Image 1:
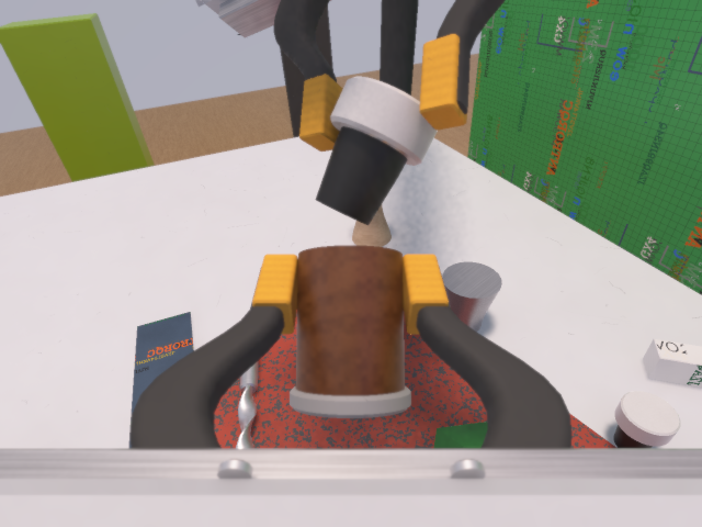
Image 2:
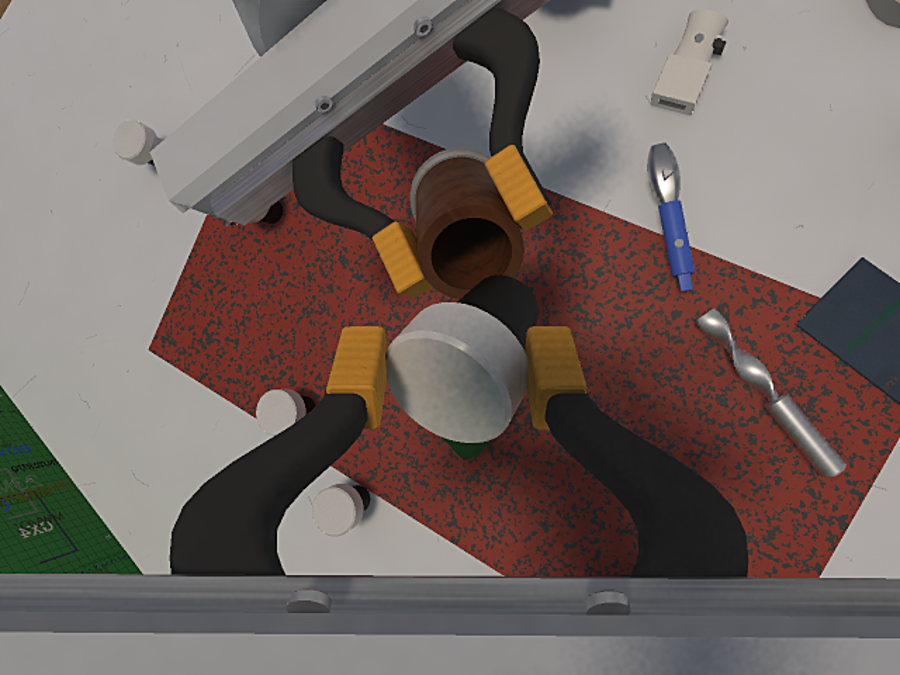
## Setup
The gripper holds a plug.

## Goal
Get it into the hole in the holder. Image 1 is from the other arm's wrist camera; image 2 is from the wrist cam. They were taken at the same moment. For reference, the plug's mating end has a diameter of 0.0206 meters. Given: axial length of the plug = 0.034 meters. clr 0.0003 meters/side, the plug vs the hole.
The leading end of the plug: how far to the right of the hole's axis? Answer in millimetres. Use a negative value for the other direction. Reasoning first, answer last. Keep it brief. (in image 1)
Tip at (342, 212), hole at (350, 255)
Gap along the axis ≈ 14.4 mm
Pushed straight in, it lands at (341, 261)
Its miss has a component of 8.2 px to the left
Scale that way ≈ 3.6 px/mm
Offset = 8.2 / 3.6 = 2.3 mm
=> -2.3
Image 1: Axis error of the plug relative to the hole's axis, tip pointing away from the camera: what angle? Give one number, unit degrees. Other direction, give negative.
18
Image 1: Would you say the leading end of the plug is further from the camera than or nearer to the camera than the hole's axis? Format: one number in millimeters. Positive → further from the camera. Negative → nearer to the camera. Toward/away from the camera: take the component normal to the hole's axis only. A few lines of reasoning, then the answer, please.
Image 1: tip at (342, 212), hole at (350, 255)
Image 2: tip at (505, 306), hole at (471, 255)
Let g be the gap along the axis, d the offset away from image 1's camera, and s the offset to the right in image 1
s ≈ -2.3 mm
In image 1 it looks 12.6 mm out along the axis: 0.98 g - 0.18 d = 12.6
In image 2 it looks 13.9 mm out along the axis: 0.5 g + 0.81 d + 0.31 s = 13.9
Solving: g = 14.5 mm, d = 9.1 mm
=> 9.1
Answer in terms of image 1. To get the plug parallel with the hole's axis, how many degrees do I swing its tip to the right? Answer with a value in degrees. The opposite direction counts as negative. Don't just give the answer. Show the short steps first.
Tip at (342, 212)
30 mm back along its center line: (387, 116)
If it were straight, that would be at (342, 116)
The difference has a component of 44.1 px to the right
At about 3.4 px/mm, that's 44.1 / 3.4 = 13.0 mm
Its tail end leans asin(13.0 / 30) = 26° that way, so its tip points to the left
=> 26
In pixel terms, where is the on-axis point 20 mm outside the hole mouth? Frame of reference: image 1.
(350, 183)
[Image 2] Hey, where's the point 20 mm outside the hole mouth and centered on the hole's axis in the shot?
(481, 298)
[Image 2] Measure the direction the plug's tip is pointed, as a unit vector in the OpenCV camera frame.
[0.45, -0.57, 0.69]
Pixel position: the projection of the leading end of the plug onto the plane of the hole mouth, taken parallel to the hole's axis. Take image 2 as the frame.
(496, 275)
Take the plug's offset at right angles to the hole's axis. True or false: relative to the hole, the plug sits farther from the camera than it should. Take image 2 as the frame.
True
